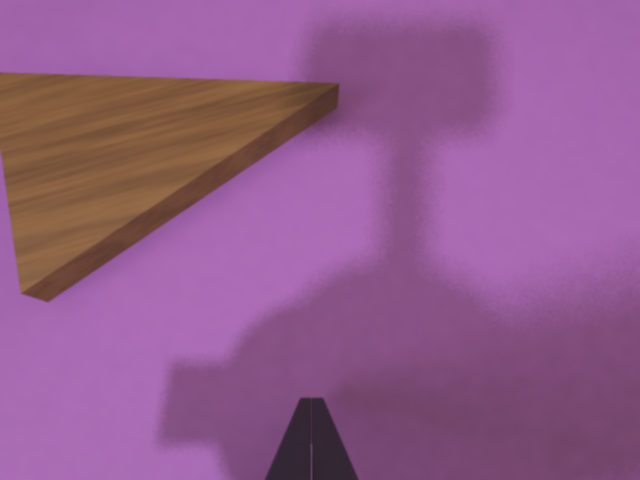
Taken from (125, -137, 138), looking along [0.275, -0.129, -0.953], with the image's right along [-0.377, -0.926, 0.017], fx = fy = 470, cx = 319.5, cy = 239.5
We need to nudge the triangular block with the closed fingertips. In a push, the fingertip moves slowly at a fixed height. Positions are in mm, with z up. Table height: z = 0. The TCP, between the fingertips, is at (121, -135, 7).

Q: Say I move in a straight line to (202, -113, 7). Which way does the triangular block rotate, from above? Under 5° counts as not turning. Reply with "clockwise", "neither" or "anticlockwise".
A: neither

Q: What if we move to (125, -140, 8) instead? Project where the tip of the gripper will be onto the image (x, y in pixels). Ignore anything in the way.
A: (322, 384)

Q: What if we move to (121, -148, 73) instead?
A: (399, 382)
